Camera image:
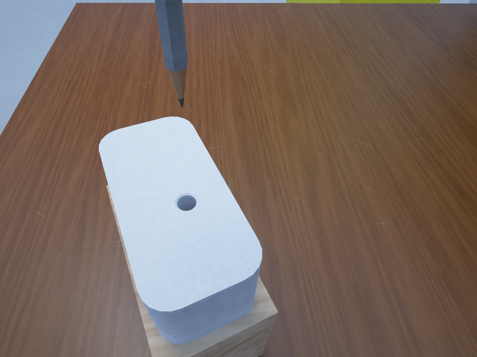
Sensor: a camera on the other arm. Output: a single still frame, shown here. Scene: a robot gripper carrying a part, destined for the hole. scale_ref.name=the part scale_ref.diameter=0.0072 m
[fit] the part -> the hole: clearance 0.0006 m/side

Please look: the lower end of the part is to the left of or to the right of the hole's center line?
right
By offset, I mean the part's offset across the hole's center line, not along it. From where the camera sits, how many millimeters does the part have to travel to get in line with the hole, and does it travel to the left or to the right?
3.2 mm, to the left
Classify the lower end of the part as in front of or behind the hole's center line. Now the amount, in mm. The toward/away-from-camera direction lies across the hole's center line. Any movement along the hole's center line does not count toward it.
behind, 4.8 mm
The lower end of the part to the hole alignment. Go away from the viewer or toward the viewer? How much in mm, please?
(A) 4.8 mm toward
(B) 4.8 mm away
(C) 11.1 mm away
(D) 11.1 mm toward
A
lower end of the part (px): (182, 106)
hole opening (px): (186, 201)
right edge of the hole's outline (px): (196, 200)
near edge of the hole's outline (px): (187, 209)
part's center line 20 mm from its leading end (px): (175, 50)
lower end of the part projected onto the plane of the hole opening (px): (192, 192)
